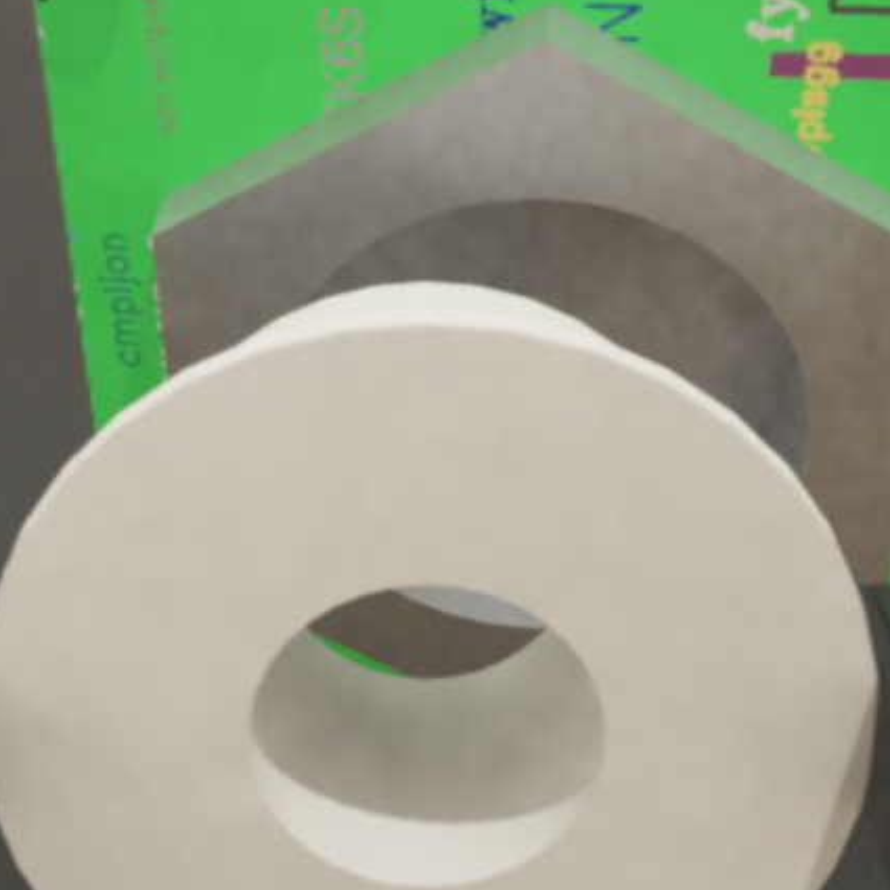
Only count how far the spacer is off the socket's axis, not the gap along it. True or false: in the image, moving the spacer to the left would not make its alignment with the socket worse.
False

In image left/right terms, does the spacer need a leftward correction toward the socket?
No

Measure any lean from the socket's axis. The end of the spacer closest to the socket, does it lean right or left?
It leans left.

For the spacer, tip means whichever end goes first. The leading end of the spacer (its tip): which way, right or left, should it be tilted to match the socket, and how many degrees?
Right, 4°

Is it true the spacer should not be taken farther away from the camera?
No

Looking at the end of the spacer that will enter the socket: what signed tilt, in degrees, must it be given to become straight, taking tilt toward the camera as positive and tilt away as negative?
13°
